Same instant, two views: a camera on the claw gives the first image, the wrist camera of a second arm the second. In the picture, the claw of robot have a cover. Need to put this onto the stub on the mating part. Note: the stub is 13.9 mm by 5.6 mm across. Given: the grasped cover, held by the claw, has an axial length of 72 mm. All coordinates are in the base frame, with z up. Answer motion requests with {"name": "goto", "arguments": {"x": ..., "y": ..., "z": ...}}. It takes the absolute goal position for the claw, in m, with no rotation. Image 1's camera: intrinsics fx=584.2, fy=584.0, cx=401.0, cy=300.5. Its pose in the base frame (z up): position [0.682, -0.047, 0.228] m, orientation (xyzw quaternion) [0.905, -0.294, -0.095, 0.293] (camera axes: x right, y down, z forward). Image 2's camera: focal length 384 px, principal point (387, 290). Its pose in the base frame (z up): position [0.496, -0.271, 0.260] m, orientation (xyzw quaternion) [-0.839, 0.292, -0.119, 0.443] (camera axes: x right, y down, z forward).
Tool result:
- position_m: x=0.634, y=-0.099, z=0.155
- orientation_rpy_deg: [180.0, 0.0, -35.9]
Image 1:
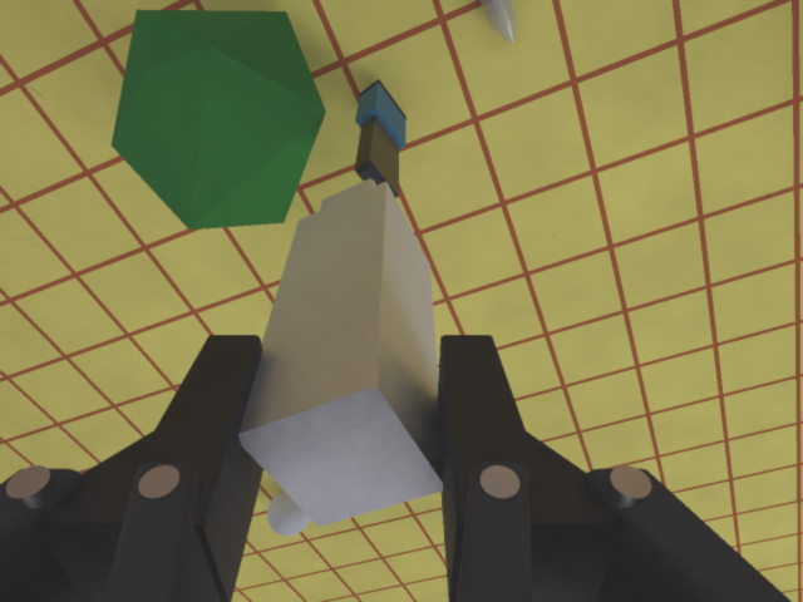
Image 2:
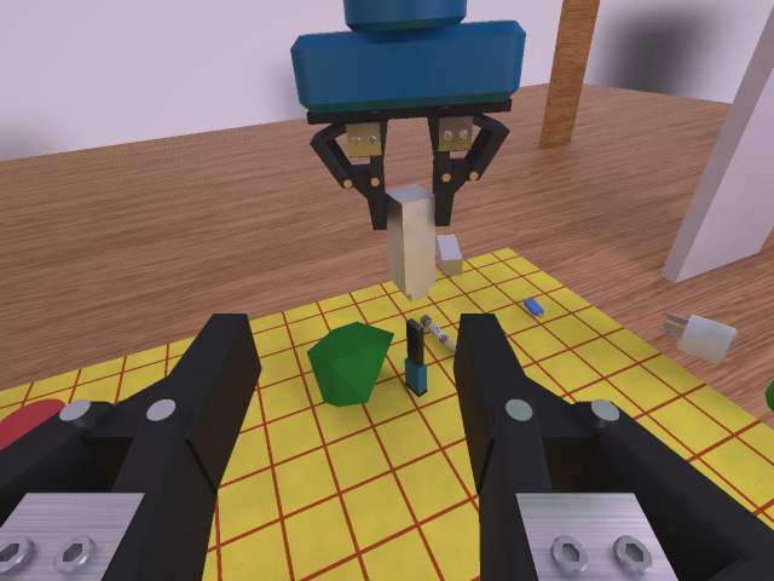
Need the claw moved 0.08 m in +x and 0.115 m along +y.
{"name": "goto", "arguments": {"x": 0.714, "y": 0.016, "z": 0.155}}
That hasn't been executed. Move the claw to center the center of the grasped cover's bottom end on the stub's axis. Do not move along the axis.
{"name": "goto", "arguments": {"x": 0.634, "y": -0.101, "z": 0.155}}
